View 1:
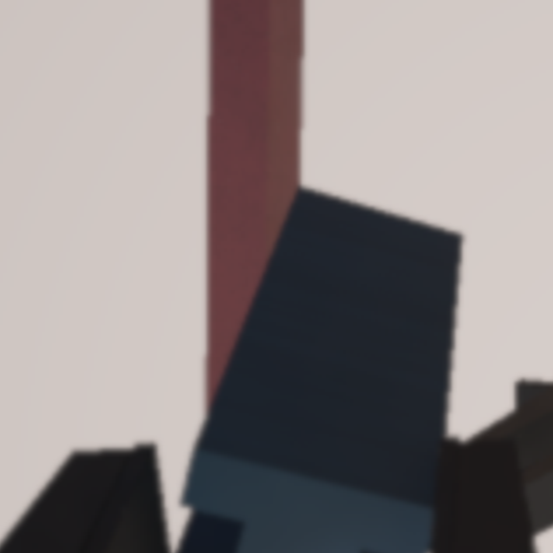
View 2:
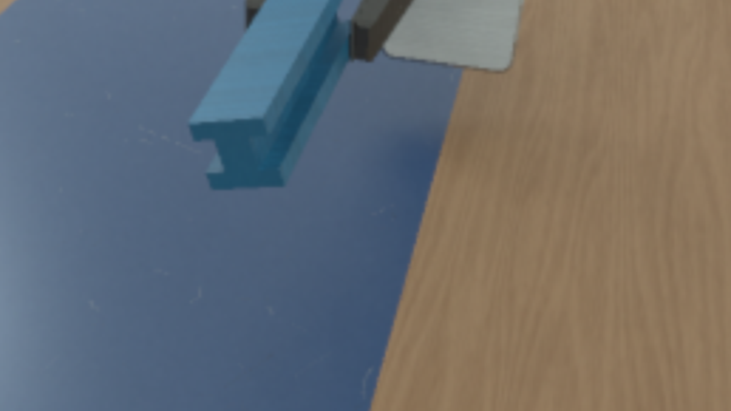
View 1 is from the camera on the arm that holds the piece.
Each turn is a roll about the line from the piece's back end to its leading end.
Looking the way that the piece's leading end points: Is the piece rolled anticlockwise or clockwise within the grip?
clockwise

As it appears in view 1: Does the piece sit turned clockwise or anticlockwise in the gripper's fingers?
clockwise

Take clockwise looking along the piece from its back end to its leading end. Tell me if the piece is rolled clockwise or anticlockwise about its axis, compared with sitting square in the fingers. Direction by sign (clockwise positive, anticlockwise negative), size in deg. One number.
18

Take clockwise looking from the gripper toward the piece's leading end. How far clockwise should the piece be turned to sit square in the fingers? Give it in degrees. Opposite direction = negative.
-18
